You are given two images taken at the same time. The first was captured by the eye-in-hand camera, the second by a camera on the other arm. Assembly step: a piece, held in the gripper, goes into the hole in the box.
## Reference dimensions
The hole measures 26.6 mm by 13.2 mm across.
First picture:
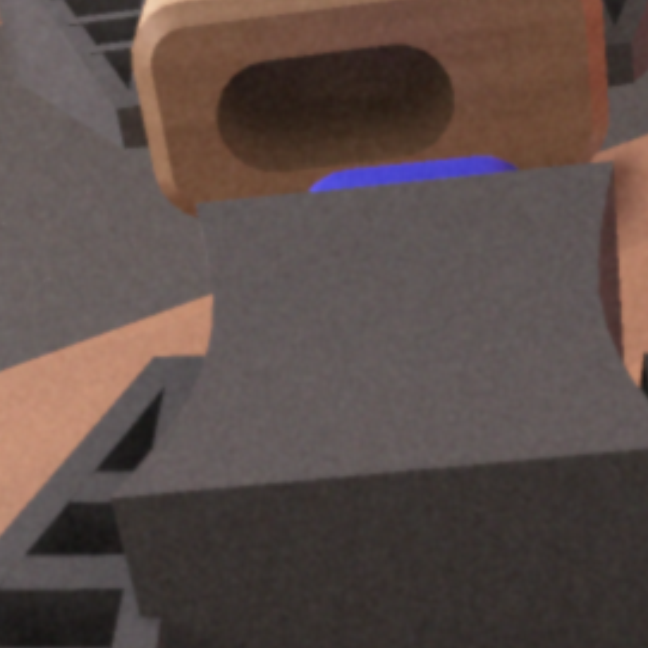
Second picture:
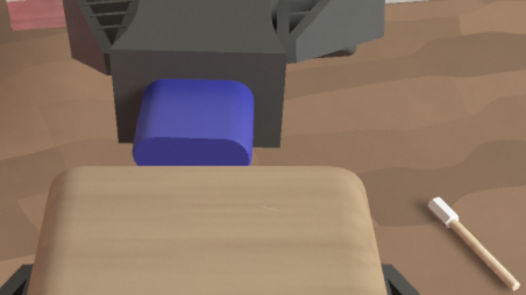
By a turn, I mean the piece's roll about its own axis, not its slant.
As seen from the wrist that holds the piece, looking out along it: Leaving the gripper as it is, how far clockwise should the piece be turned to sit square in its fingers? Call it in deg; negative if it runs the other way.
6
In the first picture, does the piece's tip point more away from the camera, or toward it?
Away
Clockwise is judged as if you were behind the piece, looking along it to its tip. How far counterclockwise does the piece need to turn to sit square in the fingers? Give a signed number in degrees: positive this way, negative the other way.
-6
